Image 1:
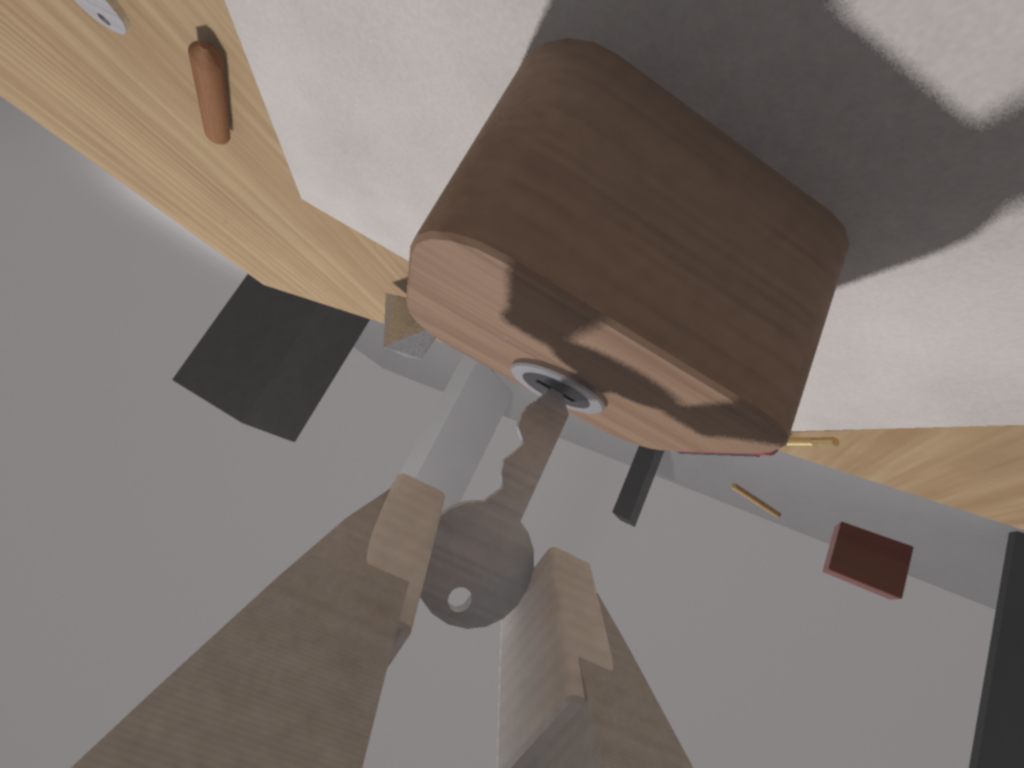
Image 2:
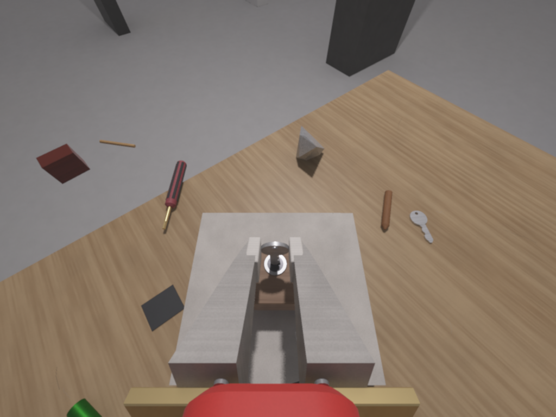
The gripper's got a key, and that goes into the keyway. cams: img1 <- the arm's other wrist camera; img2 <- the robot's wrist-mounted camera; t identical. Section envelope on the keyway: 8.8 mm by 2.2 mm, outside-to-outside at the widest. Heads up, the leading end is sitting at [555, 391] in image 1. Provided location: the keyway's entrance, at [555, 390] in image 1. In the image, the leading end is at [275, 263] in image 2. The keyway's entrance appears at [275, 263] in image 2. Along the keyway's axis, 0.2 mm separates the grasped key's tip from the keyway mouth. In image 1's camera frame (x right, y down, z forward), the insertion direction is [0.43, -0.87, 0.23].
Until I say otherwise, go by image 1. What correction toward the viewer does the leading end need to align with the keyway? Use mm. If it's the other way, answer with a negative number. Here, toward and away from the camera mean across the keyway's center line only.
0
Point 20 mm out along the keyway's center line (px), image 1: [511, 485]
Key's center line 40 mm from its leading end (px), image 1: [460, 592]
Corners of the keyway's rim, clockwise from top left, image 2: [270, 262], [280, 262], [280, 264], [270, 264]
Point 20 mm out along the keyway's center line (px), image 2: [275, 255]
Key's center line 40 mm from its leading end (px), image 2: [274, 246]
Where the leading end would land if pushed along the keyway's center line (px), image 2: [275, 263]
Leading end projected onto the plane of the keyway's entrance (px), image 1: [555, 390]
